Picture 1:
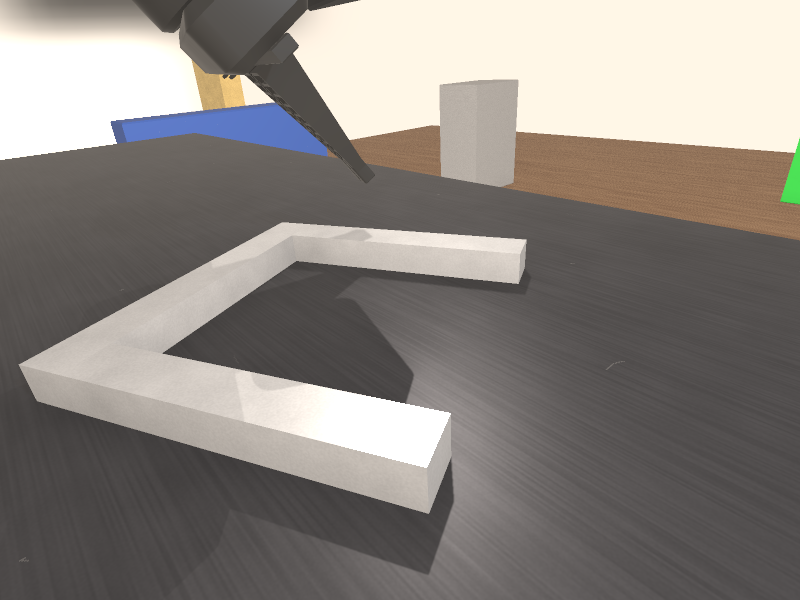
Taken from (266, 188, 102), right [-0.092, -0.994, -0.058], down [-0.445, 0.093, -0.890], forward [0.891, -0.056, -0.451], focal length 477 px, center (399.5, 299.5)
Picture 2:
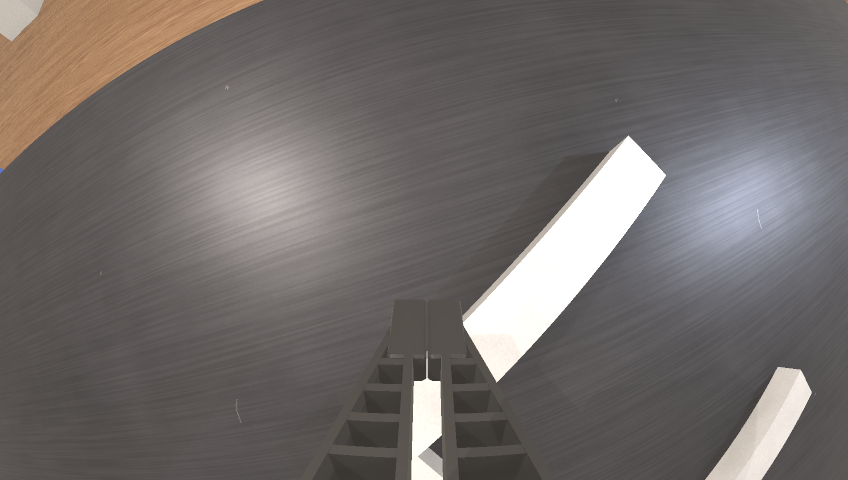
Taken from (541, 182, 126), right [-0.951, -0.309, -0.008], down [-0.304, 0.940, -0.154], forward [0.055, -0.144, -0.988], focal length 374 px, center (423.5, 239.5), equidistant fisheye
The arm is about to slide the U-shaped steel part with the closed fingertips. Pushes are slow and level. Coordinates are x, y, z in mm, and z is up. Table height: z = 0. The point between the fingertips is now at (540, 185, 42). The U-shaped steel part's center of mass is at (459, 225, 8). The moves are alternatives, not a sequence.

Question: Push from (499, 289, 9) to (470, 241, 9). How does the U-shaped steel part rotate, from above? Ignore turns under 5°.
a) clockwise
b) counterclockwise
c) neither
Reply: c

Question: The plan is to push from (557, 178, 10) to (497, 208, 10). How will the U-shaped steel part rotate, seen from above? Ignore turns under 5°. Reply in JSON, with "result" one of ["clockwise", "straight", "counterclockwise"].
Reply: {"result": "straight"}

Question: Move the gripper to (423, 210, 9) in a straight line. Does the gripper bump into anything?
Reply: No.
